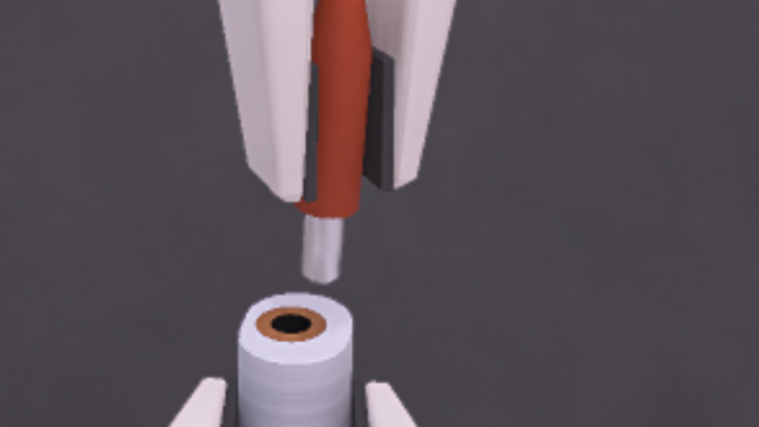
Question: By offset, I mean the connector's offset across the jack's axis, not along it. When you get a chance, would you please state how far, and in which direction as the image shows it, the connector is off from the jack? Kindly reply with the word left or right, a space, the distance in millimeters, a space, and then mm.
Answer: right 4 mm

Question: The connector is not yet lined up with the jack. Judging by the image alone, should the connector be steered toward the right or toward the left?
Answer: Toward the left

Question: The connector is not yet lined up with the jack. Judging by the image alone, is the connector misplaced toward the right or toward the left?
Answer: Toward the right

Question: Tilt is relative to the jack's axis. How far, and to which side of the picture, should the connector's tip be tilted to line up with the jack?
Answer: 3.6° to the right

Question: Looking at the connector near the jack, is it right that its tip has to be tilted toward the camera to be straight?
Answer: Yes

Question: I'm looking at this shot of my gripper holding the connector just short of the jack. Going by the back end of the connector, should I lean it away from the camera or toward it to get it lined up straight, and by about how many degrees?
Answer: Away from the camera, 5.4°
